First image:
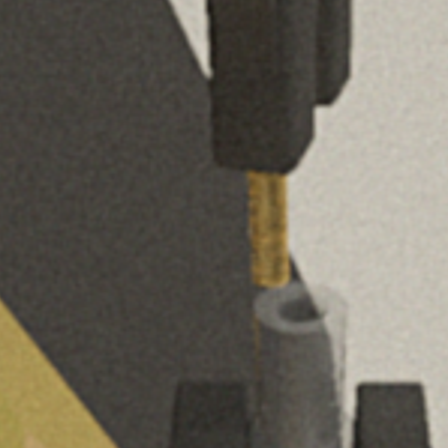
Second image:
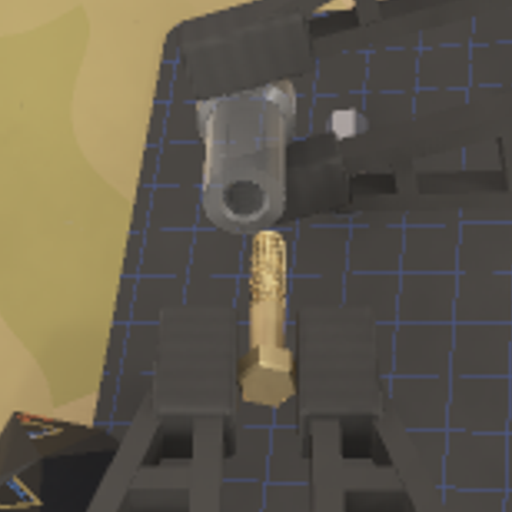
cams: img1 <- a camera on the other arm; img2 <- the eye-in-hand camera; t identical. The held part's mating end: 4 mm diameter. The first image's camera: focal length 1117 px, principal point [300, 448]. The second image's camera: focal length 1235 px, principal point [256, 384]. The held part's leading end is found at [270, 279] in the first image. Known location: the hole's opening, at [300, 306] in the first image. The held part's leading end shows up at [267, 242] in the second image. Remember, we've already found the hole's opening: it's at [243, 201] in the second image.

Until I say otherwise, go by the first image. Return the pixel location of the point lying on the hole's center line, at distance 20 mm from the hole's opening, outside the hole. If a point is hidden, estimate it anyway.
[300, 135]

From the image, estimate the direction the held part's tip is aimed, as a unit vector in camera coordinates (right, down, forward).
[0.00, 0.76, 0.64]

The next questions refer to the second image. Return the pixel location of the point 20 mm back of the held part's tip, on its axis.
[267, 355]

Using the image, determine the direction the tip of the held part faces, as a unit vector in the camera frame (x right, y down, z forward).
[0.01, -0.70, 0.71]

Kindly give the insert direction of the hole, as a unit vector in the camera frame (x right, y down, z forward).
[0.01, -0.70, 0.71]

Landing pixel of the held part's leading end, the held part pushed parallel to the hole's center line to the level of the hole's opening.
[268, 217]

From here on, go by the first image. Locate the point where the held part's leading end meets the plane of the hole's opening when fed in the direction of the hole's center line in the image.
[271, 318]

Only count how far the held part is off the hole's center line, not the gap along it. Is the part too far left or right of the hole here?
left

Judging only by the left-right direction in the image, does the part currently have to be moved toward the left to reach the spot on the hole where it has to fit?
No

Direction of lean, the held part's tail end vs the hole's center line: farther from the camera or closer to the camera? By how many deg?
Closer, 0.3 degrees

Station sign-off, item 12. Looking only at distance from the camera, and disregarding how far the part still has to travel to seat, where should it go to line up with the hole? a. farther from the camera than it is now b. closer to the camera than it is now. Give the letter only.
a

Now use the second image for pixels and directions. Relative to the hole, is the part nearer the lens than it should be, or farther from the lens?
Farther
